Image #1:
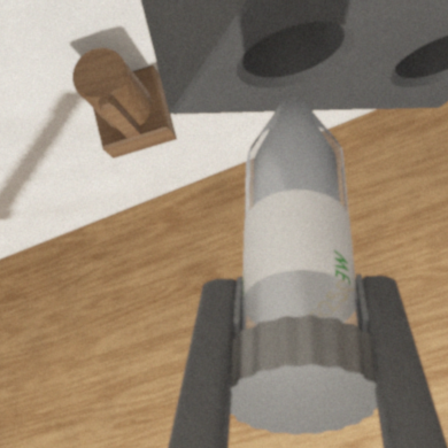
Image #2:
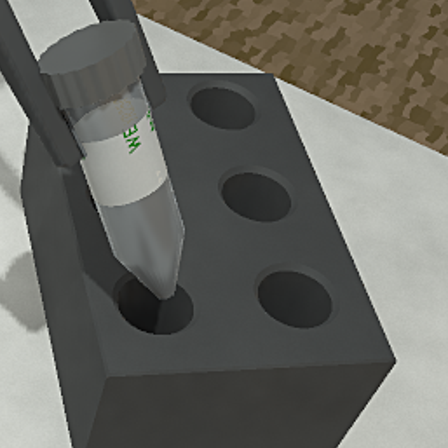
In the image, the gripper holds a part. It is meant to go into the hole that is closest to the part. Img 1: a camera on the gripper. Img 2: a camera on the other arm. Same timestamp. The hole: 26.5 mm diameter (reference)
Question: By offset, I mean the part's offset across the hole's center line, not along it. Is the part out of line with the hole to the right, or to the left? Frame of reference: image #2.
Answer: right
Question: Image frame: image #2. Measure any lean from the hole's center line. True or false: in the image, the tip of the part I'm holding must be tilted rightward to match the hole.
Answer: False
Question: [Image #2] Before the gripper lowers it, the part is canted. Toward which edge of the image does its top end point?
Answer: Left
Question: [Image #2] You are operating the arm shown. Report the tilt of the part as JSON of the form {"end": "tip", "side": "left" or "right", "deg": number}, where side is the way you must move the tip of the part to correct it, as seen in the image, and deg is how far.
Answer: {"end": "tip", "side": "left", "deg": 30}
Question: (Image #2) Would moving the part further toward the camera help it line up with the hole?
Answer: No
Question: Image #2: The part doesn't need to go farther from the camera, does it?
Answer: Yes, it does.
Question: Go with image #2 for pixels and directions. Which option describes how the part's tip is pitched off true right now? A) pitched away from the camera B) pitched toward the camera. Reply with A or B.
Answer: B
